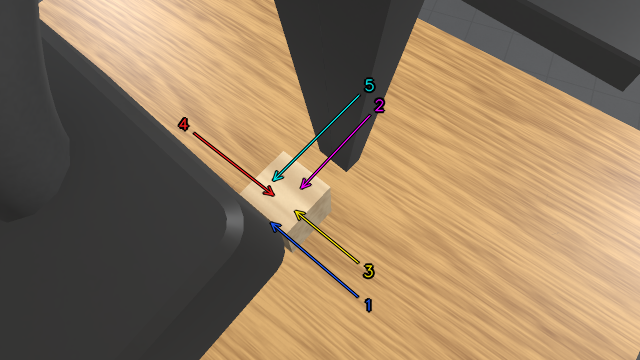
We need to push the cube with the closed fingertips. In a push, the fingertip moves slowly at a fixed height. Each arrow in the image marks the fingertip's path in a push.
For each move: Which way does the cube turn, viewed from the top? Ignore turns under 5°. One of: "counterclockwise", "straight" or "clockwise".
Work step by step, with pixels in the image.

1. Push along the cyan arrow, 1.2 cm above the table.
Center of mass: [288, 203]
Path: [359, 95] to [273, 180]
Looking along the push, its line passes 1.2 cm right of the center of mass.
Pushing on the right turns it counterclockwise.
Answer: counterclockwise
